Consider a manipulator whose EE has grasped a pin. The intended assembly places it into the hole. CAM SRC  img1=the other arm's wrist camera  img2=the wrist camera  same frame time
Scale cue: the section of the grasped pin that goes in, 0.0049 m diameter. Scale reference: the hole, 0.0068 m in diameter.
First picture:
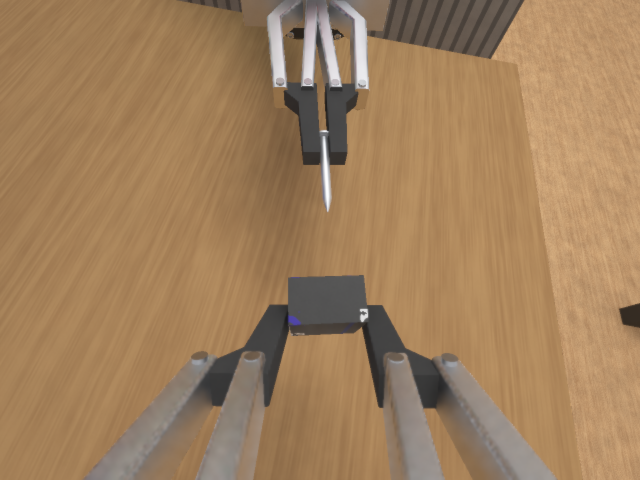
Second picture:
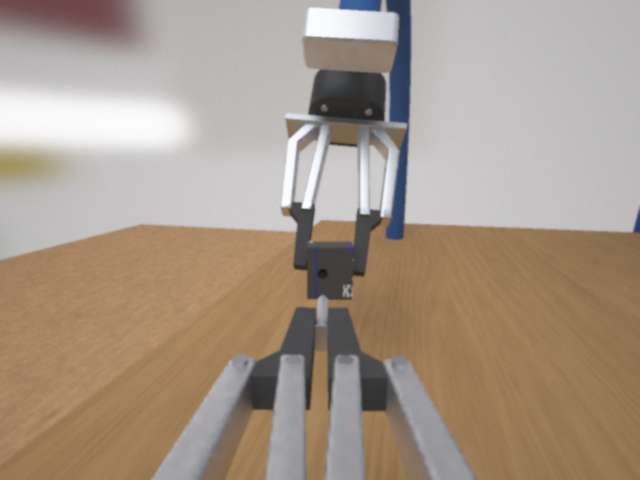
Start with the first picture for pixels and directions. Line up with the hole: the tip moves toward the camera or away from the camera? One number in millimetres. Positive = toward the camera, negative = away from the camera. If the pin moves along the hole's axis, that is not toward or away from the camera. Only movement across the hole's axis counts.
-0.1
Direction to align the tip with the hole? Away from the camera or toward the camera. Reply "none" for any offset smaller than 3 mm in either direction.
none
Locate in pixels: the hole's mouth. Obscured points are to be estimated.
(333, 287)
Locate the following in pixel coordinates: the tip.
(327, 212)
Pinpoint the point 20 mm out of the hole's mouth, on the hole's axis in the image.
(331, 244)
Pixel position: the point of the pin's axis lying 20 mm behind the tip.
(325, 176)
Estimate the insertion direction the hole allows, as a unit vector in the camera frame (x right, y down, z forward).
[0.05, 0.92, -0.38]
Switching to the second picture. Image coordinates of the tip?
(323, 295)
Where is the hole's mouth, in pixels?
(322, 274)
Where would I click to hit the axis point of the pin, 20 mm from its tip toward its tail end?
(322, 311)
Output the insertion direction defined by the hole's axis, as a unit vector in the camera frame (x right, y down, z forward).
[0.01, -0.20, 0.98]
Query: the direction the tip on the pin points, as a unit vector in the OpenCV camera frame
[0.01, -0.20, 0.98]
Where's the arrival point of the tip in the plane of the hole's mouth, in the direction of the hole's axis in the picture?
(323, 274)
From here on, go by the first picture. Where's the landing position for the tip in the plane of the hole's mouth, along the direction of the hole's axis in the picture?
(332, 287)
